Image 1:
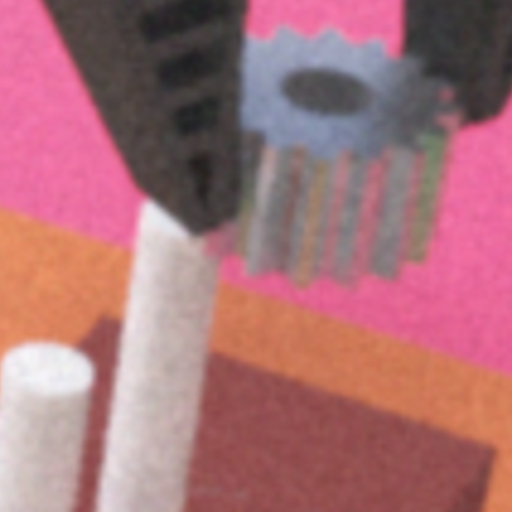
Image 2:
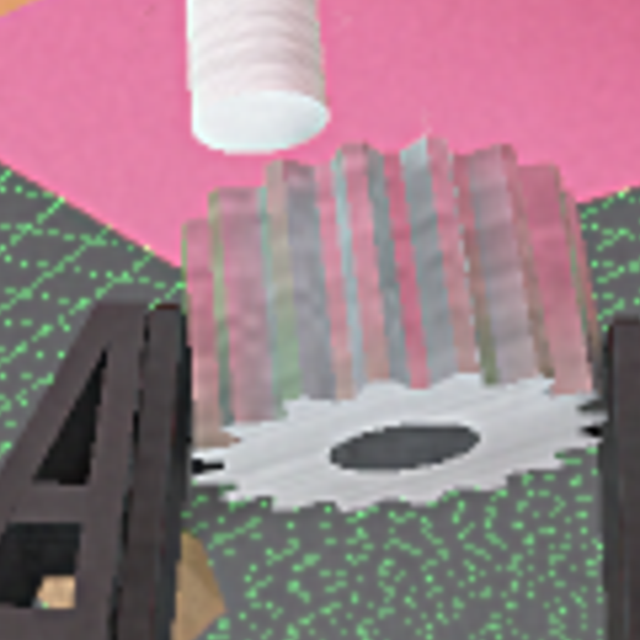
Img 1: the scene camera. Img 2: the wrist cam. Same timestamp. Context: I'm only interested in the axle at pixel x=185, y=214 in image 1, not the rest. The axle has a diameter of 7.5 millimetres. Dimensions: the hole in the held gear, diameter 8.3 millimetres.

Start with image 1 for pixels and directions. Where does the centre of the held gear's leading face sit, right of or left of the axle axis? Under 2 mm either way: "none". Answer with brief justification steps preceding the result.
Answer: Leading end at [305, 219], axle at [185, 214]
Gap along the axis ≈ 2.9 mm
Pushed straight on, it lands at [300, 248]
Its miss has a component of 118.9 px right
Scale that way ≈ 11.5 px/mm
Offset = 118.9 / 11.5 = 10.3 mm
Answer: right
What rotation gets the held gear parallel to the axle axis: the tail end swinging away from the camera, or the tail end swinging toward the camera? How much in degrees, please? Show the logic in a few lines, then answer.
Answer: If it were straight, the held gear would be seen about 60° from end-on
It's seen about 60° from end-on
Its tail end leans 60 - 60 = 0°
Answer: 0 deg
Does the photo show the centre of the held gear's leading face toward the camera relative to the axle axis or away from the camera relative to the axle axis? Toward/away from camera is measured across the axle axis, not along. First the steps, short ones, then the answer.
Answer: Image 1: leading end at [305, 219], axle at [185, 214]
Image 2: leading end at [377, 224], axle at [260, 123]
Let g be the gap along the axis, d the offset away from image 1's camera, and s the offset to the right in image 1
s ≈ 10.3 mm
In image 1 it looks 1.1 mm out along the axis: 0.86 g + 0.51 d - 0.01 s = 1.1
In image 2 it looks 6.4 mm out along the axis: 0.9 g - 0.34 d + 0.28 s = 6.4
Solving: g = 2.9 mm, d = -2.6 mm
Answer: toward
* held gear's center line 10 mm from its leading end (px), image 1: [322, 119]
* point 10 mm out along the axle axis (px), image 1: [201, 115]
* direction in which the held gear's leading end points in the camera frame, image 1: [-0.10, 0.81, 0.58]
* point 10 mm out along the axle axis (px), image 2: [274, 299]
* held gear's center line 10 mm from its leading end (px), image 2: [398, 397]
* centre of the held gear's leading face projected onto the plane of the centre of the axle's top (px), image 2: [372, 177]
